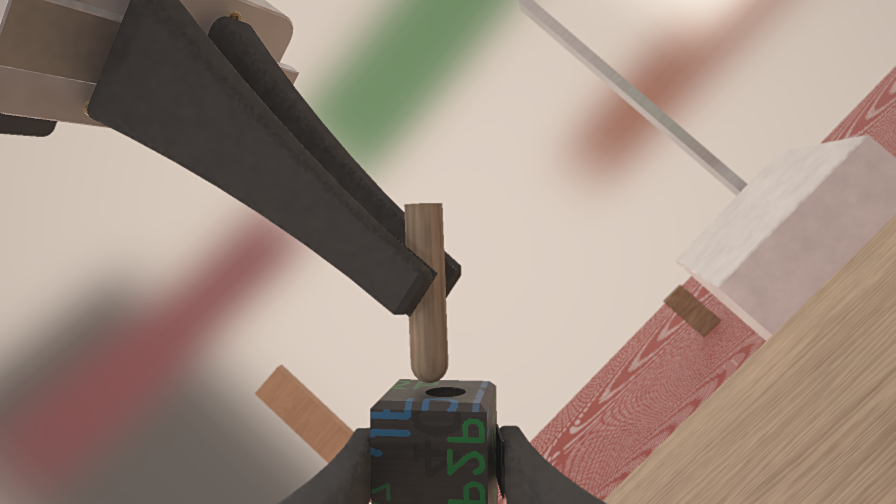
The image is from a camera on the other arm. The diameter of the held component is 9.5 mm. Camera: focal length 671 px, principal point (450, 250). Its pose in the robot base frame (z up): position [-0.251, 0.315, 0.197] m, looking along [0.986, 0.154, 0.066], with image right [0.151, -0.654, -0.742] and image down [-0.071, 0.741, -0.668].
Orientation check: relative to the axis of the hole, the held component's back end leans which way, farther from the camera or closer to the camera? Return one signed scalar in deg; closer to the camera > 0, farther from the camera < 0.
-1
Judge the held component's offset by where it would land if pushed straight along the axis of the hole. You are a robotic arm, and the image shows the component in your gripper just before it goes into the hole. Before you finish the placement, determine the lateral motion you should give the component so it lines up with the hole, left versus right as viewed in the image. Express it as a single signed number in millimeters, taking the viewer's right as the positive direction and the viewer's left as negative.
+3.8 mm
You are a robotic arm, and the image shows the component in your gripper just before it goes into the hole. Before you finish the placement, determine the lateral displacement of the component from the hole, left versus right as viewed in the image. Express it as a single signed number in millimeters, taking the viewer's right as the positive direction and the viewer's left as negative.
-3.8 mm
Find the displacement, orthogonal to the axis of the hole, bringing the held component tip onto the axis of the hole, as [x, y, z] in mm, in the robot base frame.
[-3.0, -3.0, -3.1]
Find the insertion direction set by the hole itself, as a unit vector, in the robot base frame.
[-0.03, 0.74, -0.68]
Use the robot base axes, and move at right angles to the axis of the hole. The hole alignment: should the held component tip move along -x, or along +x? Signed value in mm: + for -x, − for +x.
3.0
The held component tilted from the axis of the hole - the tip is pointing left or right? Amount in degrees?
1 degree right
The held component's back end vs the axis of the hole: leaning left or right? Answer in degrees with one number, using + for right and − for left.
-1
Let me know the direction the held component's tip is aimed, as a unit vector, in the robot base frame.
[-0.04, 0.72, -0.69]
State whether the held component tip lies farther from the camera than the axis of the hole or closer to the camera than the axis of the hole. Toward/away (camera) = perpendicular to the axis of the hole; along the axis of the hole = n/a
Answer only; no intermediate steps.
Farther
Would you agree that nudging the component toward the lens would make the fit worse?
No
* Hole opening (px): (445, 391)
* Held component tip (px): (430, 382)
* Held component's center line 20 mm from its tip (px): (427, 302)
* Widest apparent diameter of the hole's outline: 41 px
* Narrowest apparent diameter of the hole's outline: 10 px
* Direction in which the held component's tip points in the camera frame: [0.04, 1.00, 0.03]
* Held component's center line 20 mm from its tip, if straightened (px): (428, 302)
